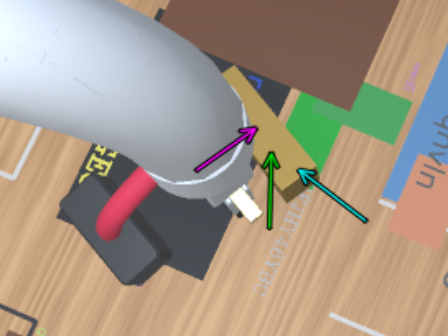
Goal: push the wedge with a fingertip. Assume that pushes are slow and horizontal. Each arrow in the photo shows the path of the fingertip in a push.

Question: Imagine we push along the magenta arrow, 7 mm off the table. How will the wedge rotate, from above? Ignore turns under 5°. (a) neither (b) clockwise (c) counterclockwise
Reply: b
